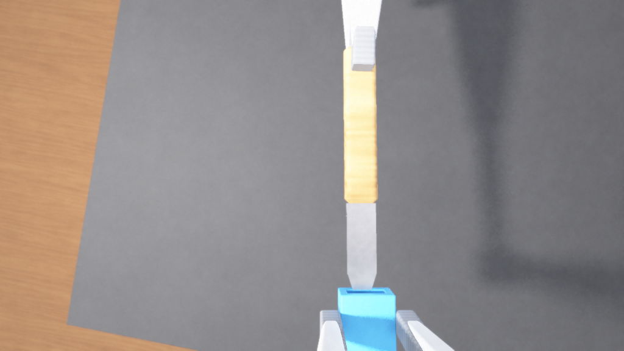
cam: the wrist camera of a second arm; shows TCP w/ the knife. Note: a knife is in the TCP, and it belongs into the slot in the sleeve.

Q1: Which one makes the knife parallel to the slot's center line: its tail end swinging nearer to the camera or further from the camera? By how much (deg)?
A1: 0°
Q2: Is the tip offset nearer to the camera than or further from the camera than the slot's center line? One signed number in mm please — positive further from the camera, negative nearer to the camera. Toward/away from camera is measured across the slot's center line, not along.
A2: 0.0
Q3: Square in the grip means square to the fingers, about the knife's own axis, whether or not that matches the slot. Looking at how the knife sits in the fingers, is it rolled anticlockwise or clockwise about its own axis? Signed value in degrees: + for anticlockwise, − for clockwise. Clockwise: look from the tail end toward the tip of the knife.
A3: 0
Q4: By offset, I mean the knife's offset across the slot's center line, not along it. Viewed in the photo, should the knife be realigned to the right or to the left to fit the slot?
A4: Right
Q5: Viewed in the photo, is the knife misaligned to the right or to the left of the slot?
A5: Left
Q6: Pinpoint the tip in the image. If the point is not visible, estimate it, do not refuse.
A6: (361, 289)
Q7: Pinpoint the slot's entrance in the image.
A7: (365, 291)
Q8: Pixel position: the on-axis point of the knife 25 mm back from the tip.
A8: (361, 235)
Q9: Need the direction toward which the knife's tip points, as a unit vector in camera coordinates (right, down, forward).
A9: [0.00, 1.00, -0.07]
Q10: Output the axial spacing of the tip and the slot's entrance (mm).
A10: 0.7
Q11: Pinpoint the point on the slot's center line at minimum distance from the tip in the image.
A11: (365, 289)
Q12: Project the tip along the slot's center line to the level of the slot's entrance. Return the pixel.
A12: (362, 291)
